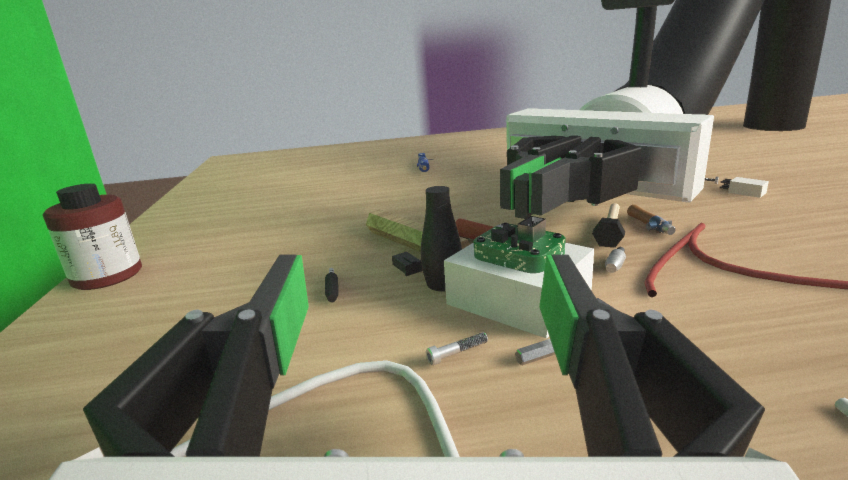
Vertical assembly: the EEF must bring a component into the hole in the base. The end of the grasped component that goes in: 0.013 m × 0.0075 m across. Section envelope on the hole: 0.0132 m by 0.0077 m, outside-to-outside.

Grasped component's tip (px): (525, 214)
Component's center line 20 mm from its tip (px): (525, 180)

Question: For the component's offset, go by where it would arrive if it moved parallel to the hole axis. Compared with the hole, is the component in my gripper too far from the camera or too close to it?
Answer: It's too close to the camera.

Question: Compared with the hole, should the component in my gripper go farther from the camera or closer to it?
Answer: It should go farther from the camera.
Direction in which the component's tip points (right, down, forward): [0.07, 0.92, 0.38]
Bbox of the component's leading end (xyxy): [514, 210, 536, 219]

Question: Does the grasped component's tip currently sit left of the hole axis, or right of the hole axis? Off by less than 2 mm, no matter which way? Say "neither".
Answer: Left

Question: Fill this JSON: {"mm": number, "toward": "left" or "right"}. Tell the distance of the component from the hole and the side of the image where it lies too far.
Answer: {"mm": 3.6, "toward": "left"}
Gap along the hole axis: 6.6 mm

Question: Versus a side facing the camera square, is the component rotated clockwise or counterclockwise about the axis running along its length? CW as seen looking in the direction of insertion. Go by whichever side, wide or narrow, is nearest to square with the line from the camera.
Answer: Clockwise
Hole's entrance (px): (531, 221)

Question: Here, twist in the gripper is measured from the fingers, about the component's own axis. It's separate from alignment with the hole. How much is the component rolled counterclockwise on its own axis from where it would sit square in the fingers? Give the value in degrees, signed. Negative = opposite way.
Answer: 5.4
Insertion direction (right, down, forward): [0.07, 0.92, 0.38]
